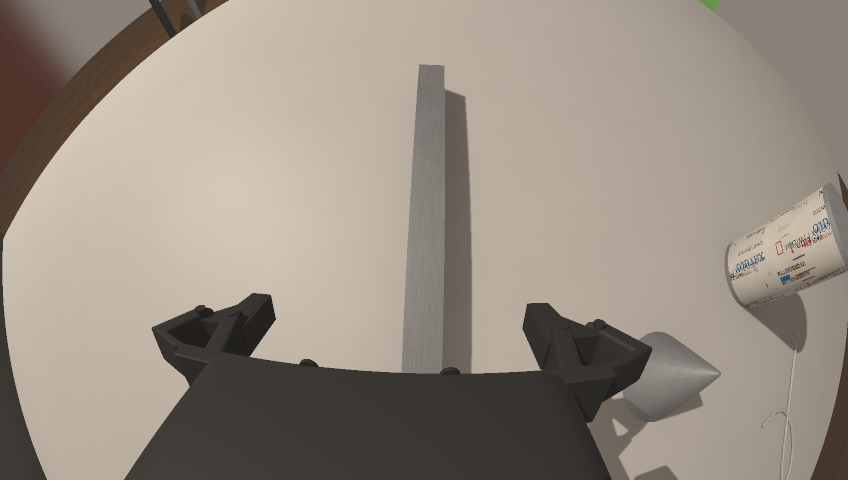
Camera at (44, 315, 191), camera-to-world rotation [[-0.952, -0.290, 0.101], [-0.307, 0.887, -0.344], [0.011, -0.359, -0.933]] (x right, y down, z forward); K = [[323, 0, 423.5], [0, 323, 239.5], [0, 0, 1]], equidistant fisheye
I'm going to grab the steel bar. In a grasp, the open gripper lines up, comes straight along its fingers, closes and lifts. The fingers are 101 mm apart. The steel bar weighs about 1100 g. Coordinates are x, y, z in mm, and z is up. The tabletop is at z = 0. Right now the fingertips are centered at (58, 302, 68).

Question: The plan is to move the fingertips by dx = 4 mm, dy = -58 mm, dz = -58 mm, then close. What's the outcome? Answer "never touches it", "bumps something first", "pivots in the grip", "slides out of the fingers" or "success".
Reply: success
